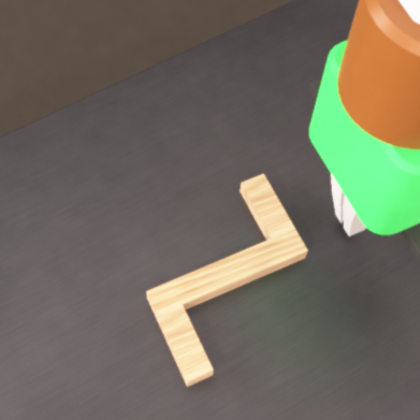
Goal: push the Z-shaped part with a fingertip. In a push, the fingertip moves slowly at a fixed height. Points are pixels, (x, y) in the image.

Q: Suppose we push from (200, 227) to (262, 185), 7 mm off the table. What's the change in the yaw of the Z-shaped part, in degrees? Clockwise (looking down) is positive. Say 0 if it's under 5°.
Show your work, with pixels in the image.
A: In the image, it goes mostly right.
The center of mass is at (227, 274).
The push's line passes above the center of mass.
Pushing right, above the center of mass, turns it clockwise.
Answer: 8
